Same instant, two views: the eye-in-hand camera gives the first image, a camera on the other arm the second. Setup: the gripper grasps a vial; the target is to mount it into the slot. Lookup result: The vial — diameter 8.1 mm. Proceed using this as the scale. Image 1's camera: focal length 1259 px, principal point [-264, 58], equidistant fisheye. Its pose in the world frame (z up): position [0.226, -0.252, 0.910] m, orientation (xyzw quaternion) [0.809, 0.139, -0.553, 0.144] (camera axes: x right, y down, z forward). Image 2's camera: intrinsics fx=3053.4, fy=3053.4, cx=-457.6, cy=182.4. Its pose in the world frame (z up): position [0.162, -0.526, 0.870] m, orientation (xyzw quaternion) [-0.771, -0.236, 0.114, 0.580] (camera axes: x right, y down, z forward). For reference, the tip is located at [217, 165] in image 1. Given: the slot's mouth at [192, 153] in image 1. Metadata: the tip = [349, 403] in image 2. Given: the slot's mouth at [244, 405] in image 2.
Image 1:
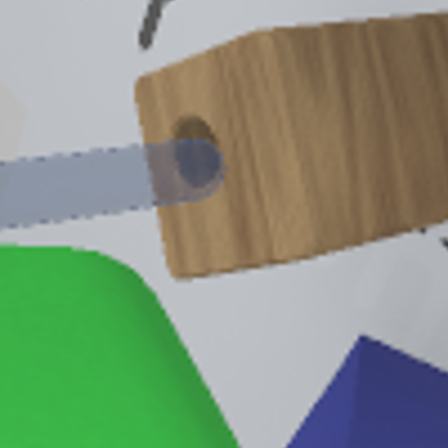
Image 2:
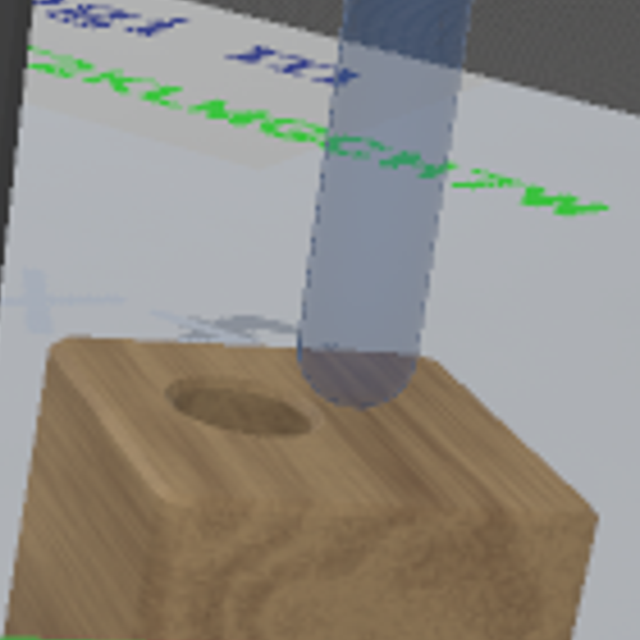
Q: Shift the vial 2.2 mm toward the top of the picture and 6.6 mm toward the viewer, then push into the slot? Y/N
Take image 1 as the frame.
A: No. That move goes the wrong way. Move the vial 2.2 mm toward the top of the picture and 6.6 mm away from the viewer. Then guide it straight in.

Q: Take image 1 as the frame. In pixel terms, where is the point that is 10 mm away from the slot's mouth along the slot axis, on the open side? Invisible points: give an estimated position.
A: [137, 162]

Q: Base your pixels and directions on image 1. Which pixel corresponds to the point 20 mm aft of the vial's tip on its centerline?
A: [96, 183]

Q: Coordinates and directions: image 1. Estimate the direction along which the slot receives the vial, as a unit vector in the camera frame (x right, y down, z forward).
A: [0.93, -0.08, 0.35]

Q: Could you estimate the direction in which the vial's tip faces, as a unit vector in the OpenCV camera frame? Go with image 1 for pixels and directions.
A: [0.95, -0.06, 0.31]

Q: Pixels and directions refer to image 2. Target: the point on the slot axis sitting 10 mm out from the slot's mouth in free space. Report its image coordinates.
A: [268, 272]

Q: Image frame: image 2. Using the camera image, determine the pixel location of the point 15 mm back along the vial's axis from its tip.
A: [379, 198]

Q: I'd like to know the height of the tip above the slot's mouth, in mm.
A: 1.6 mm

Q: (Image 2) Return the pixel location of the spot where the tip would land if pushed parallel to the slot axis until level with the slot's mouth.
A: [345, 424]

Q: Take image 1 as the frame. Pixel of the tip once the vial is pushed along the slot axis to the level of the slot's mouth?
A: [226, 164]
